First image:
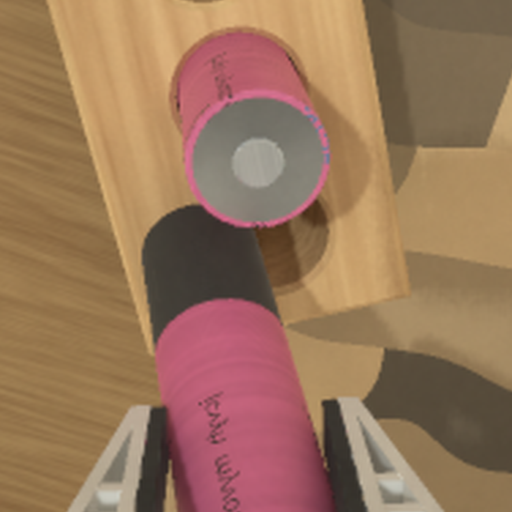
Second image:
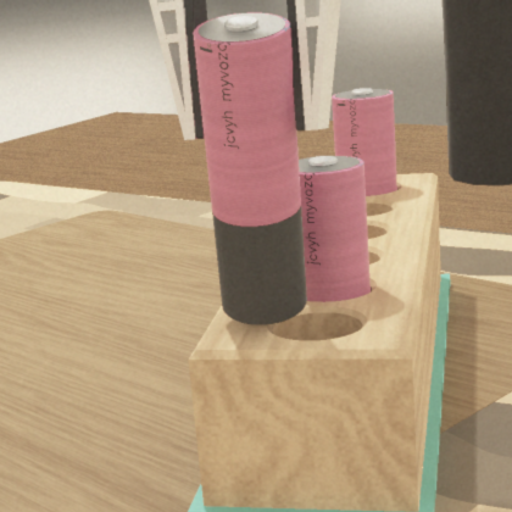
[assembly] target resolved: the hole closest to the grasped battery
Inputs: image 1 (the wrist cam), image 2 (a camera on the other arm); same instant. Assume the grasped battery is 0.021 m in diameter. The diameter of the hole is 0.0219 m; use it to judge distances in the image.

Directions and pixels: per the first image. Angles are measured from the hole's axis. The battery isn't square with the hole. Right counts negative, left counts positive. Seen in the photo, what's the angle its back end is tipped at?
-2.9°
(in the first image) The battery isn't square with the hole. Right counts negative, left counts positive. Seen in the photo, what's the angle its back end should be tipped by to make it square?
2.9°
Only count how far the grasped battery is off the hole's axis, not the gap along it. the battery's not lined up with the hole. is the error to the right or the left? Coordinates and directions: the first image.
to the left
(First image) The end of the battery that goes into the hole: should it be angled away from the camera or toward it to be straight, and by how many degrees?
Away from the camera, 12.1°
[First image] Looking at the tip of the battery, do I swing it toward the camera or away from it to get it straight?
Away
